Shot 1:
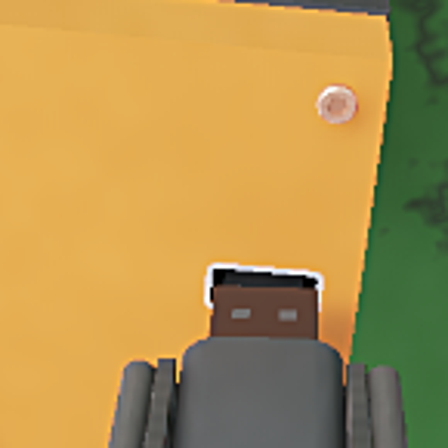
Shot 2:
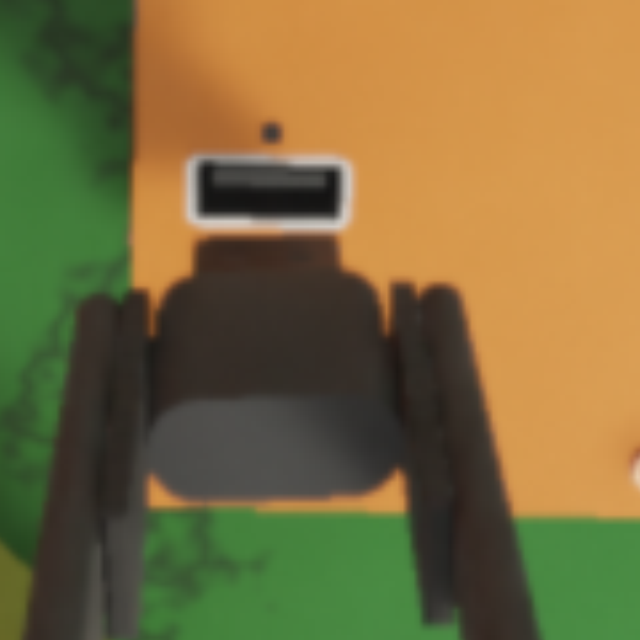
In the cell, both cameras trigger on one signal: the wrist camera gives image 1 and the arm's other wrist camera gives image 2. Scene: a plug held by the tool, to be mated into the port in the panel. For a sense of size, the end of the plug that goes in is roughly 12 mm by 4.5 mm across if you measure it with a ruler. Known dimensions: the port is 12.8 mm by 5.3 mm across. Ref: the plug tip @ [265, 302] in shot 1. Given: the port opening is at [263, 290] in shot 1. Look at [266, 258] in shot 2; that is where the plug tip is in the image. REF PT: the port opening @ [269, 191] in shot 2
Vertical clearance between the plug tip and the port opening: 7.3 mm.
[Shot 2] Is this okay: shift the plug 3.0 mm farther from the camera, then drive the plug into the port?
No. That move goes the wrong way. Tilt the plug's back end 2° farther from the camera, pivoting on its tip. Turn it 4° clockwise, as seen from its back end. Shift the plug 3.0 mm closer to the camera. Then push it straight in.
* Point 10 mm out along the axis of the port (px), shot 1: [261, 336]
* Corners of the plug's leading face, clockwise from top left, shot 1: [213, 284], [318, 287], [317, 319], [213, 316]
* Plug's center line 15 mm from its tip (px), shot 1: [262, 382]
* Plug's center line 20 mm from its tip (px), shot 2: [271, 357]
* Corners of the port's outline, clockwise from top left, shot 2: [195, 160], [345, 165], [341, 222], [193, 217]
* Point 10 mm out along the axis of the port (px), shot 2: [271, 237]
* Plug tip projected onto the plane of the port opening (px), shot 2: [265, 224]
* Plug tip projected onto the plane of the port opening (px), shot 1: [267, 269]
